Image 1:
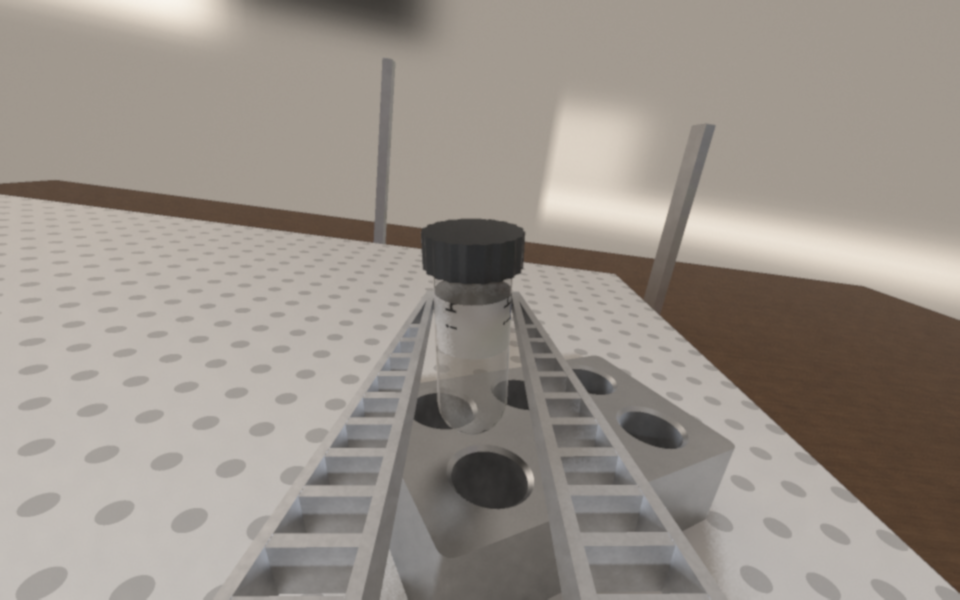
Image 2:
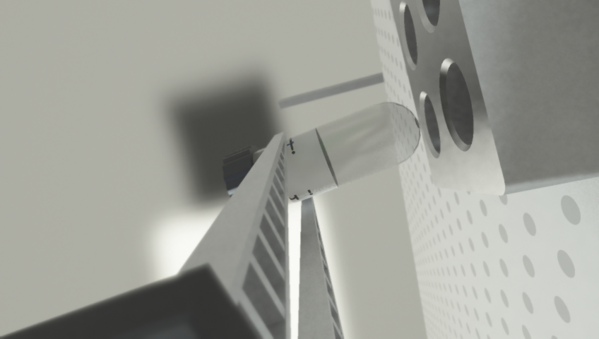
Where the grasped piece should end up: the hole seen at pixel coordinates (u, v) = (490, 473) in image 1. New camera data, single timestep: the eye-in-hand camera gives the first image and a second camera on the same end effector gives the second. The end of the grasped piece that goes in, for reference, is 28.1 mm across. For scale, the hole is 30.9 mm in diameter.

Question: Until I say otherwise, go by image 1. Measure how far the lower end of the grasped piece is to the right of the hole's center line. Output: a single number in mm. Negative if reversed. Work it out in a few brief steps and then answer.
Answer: Tip at (472, 425), hole at (490, 473)
Gap along the axis ≈ 11.2 mm
Pushed straight in, it lands at (469, 447)
Its miss has a component of 25.4 px left
Scale that way ≈ 2.43 px/mm
Offset = 25.4 / 2.43 = 10.5 mm
Answer: -10.5
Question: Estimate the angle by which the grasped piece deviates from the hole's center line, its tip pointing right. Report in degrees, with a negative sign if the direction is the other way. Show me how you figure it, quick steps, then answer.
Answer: Tip at (472, 425)
50 mm back along its center line: (472, 318)
If it were straight, that would be at (488, 315)
The difference has a component of 14.6 px left
At about 2.67 px/mm, that's 14.6 / 2.67 = 5.5 mm
Its rear end leans asin(5.5 / 50) = 6° that way, so its tip points right
Answer: 6
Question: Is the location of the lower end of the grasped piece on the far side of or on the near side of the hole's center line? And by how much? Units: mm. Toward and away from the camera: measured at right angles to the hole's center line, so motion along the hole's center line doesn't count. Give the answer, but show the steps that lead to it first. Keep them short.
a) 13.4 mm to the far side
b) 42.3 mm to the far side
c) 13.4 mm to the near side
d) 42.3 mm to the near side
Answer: Image 1: tip at (472, 425), hole at (490, 473)
Image 2: tip at (417, 122), hole at (454, 105)
Let g be the gap along the axis, d the offset away from image 1's camera, and s the offset to the right in image 1
s ≈ -10.4 mm
In image 1 it looks 16.9 mm out along the axis: 0.75 g + 0.66 d + 0.03 s = 16.9
In image 2 it looks 15.4 mm out along the axis: 0.96 g + 0.25 d - 0.13 s = 15.4
Solving: g = 11.1 mm, d = 13.4 mm
Answer: a
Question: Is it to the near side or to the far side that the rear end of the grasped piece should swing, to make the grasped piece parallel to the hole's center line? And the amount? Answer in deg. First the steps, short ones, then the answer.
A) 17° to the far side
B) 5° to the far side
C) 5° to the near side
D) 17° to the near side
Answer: If it were straight, the grasped piece would be seen about 54° from end-on
It's seen about 49° from end-on
Its rear end leans 54 - 49 = 5° to the near side, so its tip points to the far side
Answer: B
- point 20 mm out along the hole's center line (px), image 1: (497, 431)
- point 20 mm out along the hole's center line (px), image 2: (400, 118)
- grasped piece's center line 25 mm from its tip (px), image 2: (361, 144)
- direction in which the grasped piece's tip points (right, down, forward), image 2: [0.92, -0.35, -0.15]
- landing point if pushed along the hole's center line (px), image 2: (444, 116)
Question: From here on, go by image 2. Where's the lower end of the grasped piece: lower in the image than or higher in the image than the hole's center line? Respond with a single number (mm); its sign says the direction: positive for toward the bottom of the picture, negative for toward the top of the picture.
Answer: 3.1
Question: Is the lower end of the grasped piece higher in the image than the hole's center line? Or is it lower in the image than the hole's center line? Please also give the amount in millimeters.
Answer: lower, 3.1 mm
